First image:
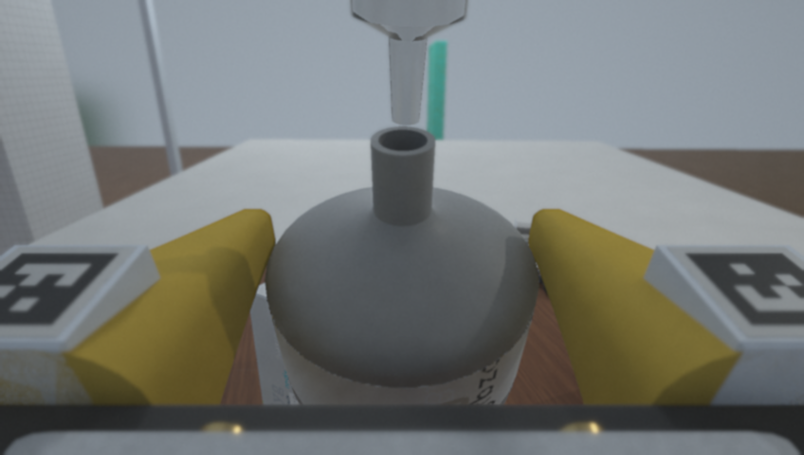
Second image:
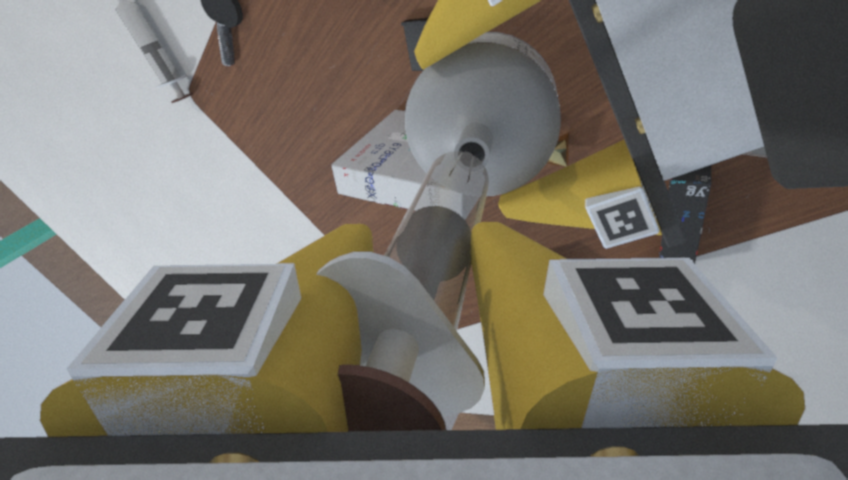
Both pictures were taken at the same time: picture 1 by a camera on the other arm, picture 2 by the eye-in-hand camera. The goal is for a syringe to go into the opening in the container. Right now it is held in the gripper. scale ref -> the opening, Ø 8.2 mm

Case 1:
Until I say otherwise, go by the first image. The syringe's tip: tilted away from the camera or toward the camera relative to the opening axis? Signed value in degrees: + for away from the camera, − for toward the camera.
0
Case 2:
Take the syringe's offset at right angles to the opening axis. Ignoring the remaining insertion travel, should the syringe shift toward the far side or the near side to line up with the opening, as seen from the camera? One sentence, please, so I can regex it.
It should shift toward the near side.
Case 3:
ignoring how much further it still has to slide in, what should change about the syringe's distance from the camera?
make it closer
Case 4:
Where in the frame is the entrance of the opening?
(402, 139)
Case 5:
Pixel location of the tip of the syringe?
(405, 119)
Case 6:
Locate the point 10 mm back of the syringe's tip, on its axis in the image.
(407, 56)
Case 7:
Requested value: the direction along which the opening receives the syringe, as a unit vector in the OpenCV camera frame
[0.00, 0.79, 0.61]
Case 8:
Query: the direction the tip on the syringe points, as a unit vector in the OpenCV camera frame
[-0.02, 0.80, 0.60]
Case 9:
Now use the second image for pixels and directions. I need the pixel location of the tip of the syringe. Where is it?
(465, 159)
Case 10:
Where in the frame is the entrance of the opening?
(471, 154)
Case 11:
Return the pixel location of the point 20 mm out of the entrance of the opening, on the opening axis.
(463, 182)
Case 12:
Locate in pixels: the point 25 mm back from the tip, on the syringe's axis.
(452, 195)
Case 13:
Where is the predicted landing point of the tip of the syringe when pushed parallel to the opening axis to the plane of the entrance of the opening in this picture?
(467, 155)
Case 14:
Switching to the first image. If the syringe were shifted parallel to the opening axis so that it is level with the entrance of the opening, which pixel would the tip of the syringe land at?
(405, 136)
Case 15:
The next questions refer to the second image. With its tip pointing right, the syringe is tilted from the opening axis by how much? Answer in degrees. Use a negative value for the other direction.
1
